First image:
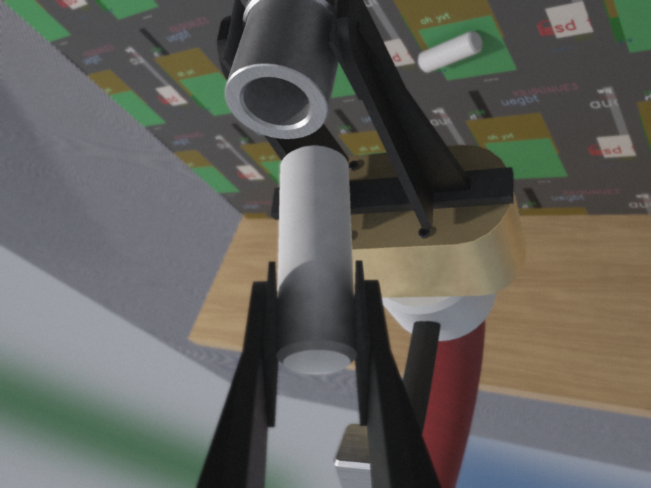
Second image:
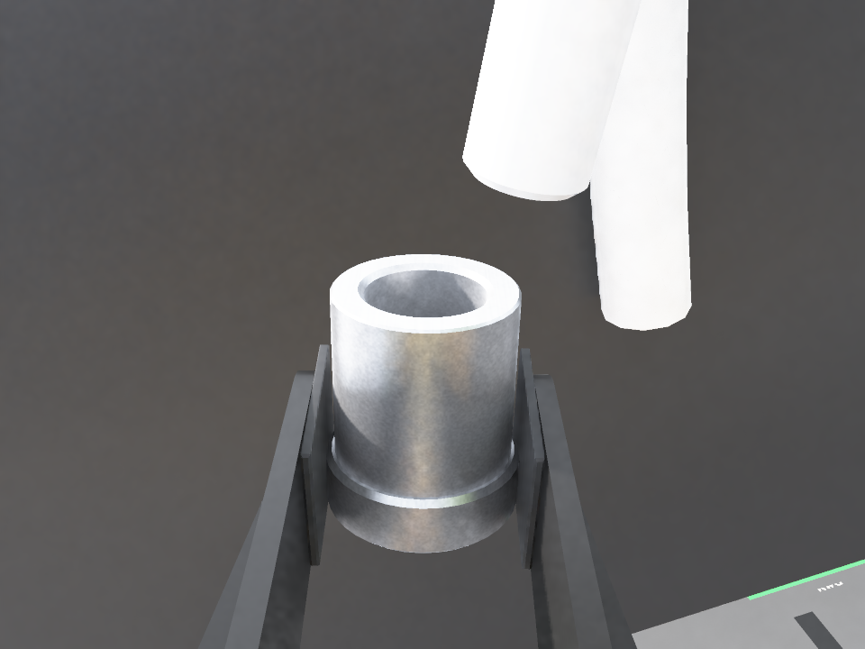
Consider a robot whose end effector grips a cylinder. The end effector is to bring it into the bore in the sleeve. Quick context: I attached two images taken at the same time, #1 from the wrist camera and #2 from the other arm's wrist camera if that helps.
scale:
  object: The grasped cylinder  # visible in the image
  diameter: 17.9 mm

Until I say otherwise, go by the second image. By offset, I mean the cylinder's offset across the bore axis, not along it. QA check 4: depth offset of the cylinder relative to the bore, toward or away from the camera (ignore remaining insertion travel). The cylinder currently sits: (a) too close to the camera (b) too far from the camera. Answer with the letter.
a
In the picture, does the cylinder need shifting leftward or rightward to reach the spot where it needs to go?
It needs shifting leftward.
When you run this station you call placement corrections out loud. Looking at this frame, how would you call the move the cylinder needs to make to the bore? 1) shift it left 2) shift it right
1
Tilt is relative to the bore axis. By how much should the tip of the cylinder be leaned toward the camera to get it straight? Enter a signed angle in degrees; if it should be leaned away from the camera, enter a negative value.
3°
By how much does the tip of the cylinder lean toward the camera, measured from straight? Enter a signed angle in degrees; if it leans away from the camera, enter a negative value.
-3°
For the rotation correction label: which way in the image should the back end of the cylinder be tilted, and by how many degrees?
Left, 10°
